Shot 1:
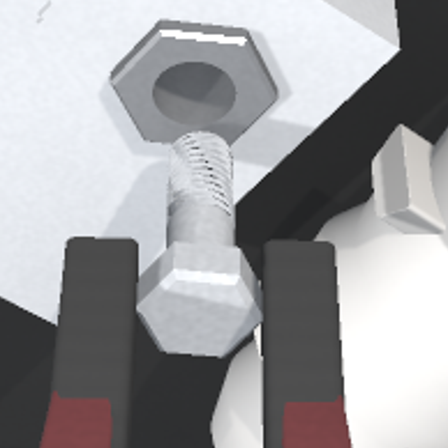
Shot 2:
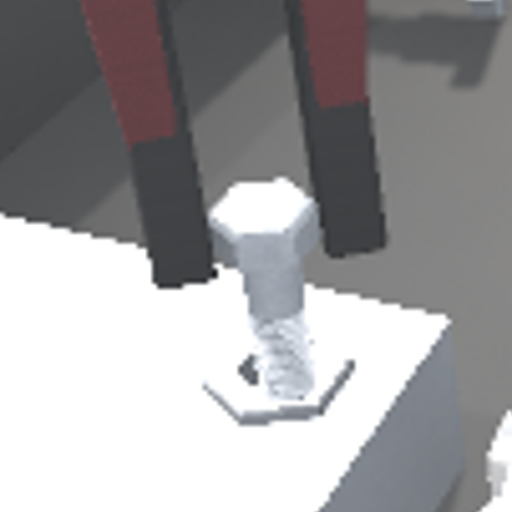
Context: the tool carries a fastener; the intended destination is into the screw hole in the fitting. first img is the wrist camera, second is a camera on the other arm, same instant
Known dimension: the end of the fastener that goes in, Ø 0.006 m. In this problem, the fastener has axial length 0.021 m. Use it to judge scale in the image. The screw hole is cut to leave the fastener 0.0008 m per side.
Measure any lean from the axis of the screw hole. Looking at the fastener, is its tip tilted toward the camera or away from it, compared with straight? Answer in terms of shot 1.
away
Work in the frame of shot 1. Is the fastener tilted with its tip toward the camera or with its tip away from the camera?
It's tilted 3° with its tip away from the camera.
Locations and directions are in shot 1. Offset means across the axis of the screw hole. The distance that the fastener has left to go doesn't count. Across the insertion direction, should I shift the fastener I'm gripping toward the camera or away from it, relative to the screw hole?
I should shift it toward the camera.
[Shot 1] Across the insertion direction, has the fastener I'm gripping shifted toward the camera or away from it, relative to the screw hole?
It has shifted away from the camera.
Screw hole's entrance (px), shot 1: (194, 93)
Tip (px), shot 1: (200, 155)
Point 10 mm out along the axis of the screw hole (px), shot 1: (192, 168)
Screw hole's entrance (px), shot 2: (276, 366)
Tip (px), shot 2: (289, 385)
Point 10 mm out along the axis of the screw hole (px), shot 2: (263, 289)
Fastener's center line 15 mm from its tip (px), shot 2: (270, 262)
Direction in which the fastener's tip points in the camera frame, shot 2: [0.03, 0.79, 0.61]
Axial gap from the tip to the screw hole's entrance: 0.0019 m
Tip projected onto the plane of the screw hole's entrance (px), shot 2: (292, 400)
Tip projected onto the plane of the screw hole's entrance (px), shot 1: (201, 141)
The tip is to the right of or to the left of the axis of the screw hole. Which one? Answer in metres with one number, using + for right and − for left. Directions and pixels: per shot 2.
0.0010
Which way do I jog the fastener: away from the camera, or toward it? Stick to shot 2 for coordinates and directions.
away
